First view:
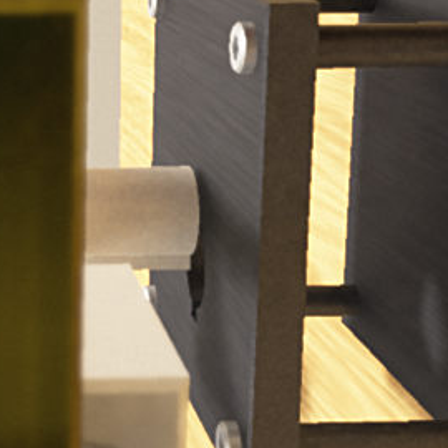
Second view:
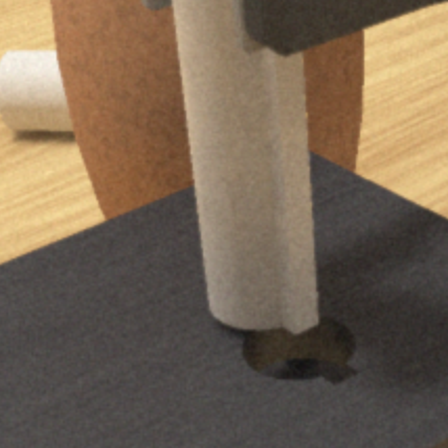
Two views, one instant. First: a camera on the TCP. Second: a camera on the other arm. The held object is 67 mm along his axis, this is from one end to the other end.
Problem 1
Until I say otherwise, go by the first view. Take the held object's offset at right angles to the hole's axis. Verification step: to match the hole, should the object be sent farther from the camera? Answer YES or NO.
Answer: YES

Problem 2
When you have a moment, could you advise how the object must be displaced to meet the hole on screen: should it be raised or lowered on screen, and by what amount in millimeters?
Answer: Lowered, 7 mm

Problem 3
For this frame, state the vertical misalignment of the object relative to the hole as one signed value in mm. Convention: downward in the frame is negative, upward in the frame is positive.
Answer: +7 mm
